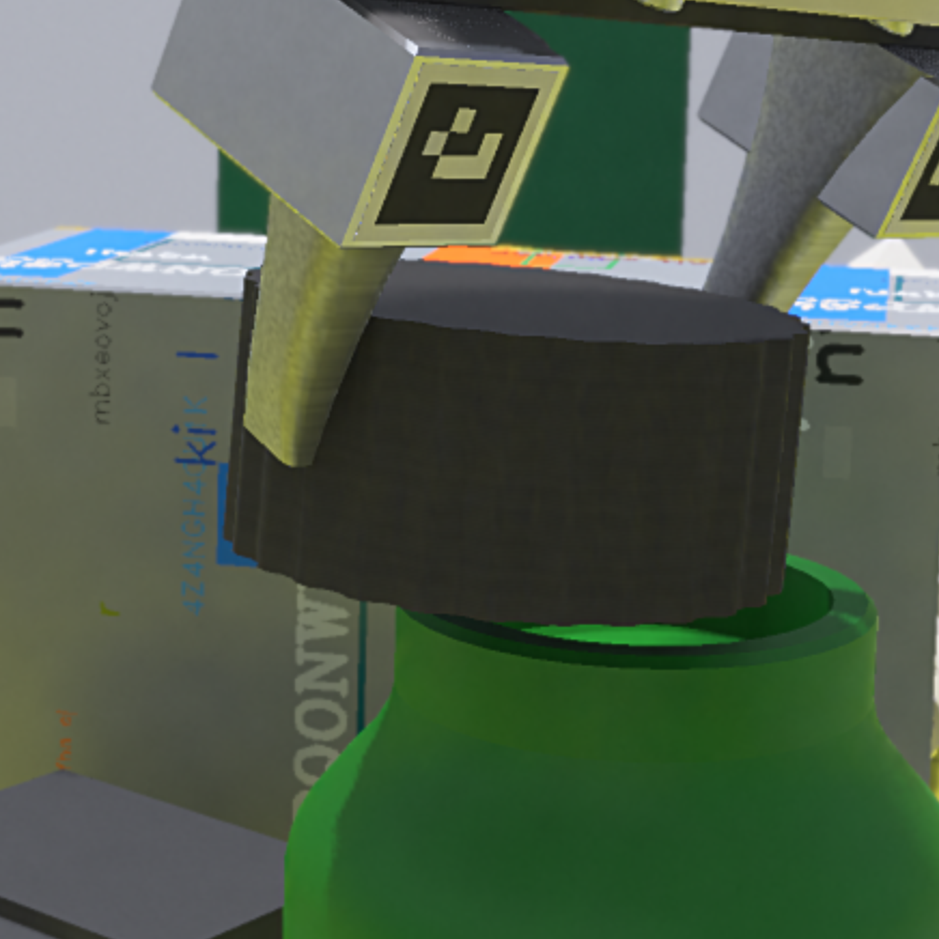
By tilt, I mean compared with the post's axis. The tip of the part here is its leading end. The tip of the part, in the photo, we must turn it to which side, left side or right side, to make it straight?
right
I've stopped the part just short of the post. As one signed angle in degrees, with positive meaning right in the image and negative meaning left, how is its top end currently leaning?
4°
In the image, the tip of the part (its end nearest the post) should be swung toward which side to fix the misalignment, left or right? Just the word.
right
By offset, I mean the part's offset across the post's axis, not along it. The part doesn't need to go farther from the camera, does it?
Yes, it does.
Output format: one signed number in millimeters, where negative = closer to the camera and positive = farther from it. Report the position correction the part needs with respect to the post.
14.8
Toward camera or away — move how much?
14.8 mm away from the camera.
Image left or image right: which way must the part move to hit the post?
Image right
